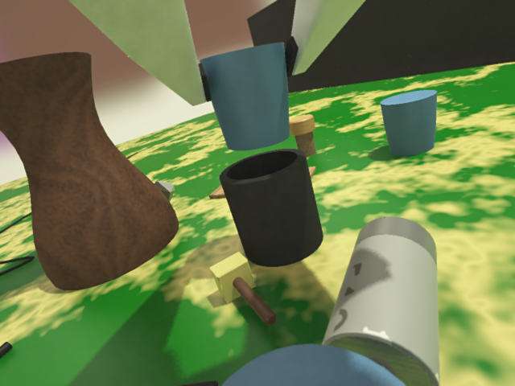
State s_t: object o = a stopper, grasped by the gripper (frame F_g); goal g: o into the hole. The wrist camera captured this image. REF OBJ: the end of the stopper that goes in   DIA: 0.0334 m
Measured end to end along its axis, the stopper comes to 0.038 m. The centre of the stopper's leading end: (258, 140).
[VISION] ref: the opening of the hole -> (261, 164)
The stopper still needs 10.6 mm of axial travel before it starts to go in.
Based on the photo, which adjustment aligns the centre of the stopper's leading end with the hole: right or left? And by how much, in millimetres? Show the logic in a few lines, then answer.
Bottom at (258, 140), hole at (261, 164)
Gap along the axis ≈ 10.6 mm
Pushed straight in, it lands at (264, 162)
Its miss has a component of 3.3 px right
Scale that way ≈ 2.13 px/mm
Offset = 3.3 / 2.13 = 1.5 mm
=> Left, 1.5 mm
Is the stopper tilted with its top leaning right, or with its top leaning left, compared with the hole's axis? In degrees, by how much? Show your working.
Bottom at (258, 140)
30 mm back along its center line: (245, 71)
If it were straight, that would be at (239, 73)
The difference has a component of 5.7 px right
At about 2.37 px/mm, that's 5.7 / 2.37 = 2.4 mm
Its top leans asin(2.4 / 30) = 5° that way, so its bottom points left
=> Right, 5°
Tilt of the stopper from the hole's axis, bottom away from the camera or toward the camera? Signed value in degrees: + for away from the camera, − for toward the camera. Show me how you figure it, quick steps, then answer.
If it were straight, the stopper would be seen about 78° from end-on
It's seen about 77° from end-on
Its top leans 78 - 77 = 1° toward the camera, so its bottom points away from the camera
=> 1
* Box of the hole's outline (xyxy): [226, 151, 297, 179]
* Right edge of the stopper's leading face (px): (289, 134)
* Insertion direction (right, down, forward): [0.27, 0.89, 0.37]
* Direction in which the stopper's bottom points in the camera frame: [0.19, 0.90, 0.39]
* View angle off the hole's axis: 73°
